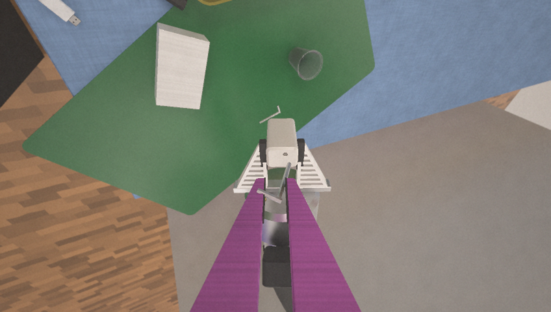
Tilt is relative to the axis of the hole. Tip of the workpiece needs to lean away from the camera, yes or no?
No
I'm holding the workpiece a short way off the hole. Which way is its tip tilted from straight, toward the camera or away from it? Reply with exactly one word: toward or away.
away
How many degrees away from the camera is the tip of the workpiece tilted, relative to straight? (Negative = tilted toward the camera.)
8°
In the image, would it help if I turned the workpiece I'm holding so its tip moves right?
No
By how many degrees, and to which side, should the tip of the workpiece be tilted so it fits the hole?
11° to the left
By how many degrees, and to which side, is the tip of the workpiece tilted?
11° to the right
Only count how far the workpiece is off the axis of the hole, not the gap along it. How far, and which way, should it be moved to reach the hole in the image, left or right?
3 mm left
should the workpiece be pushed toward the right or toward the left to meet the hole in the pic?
toward the left
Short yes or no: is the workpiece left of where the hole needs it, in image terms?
No
